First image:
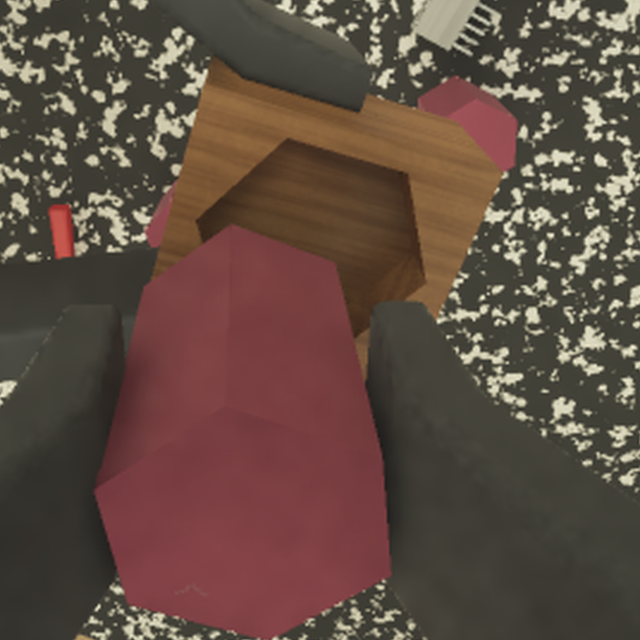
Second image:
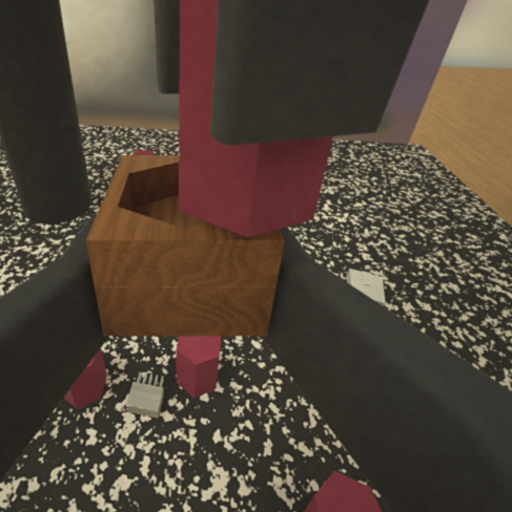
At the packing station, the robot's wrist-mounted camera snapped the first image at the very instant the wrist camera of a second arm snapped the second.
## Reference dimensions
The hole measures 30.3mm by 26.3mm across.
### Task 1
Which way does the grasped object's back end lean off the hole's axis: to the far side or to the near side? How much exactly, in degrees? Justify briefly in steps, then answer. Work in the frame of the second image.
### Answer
If it were straight, the grasped object would be seen about 61° from end-on
It's seen about 63° from end-on
Its back end leans 63 - 61 = 2° to the far side, so its leading end points to the near side
Final answer: far side, 2°
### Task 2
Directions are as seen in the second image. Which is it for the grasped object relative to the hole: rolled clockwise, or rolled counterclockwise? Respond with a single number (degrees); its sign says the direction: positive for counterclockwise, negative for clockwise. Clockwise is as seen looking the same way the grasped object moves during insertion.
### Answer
-6
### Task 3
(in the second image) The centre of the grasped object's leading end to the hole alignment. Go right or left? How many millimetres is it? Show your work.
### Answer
Leading end at x=243, y=197, hole at x=185, y=188
Gap along the axis ≈ 0.8 mm
Pushed straight in, it lands at x=242, y=200
Its miss has a component of 58.1 px right
Scale that way ≈ 4.86 px/mm
Offset = 58.1 / 4.86 = 12.0 mm
Final answer: left, 12.0 mm
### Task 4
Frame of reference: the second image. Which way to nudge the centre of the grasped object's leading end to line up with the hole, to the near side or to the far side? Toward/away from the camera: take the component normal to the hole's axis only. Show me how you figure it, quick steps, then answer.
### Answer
The second image: leading end at x=243, y=197, hole at x=185, y=188
The first image: leading end at x=246, y=321, hole at x=313, y=252
Let g be the gap along the axis, d the offset away from the second image's camera, and s the offset to the right in the second image
s ≈ 12.0 mm
In the second image it looks -1.8 mm out along the axis: 0.88 g + 0.46 d - 0.04 s = -1.8
In the first image it looks -9.8 mm across the axis (right is positive): 0.85 d - 0.53 s = -9.8
Solving: g = 0.6 mm, d = -4.0 mm
Final answer: far side
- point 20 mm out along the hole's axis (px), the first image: x=326, y=334
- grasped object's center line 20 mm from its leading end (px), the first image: x=247, y=419
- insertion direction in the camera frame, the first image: [-0.01, -0.42, 0.91]
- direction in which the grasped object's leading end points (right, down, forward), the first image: [-0.03, -0.44, 0.90]
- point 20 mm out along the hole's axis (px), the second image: x=185, y=92
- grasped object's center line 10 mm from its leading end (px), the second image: x=248, y=149
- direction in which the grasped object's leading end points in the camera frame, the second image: [-0.02, 0.88, 0.48]
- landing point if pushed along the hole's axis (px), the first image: x=246, y=318
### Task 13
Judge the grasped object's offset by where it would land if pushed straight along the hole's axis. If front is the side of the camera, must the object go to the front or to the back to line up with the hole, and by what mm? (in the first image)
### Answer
To the front, 9.0 mm.
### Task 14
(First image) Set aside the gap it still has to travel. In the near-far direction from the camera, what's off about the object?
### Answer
It's too far from the camera.
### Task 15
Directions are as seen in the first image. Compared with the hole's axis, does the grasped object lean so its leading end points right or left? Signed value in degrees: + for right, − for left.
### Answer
-1
